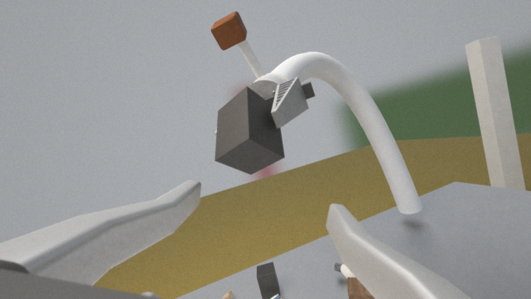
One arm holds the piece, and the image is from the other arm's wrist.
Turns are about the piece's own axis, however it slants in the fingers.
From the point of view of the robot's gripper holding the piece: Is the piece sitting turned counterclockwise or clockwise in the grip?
Clockwise
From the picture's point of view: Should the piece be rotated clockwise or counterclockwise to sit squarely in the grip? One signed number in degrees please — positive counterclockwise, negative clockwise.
-20
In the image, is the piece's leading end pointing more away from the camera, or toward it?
Toward
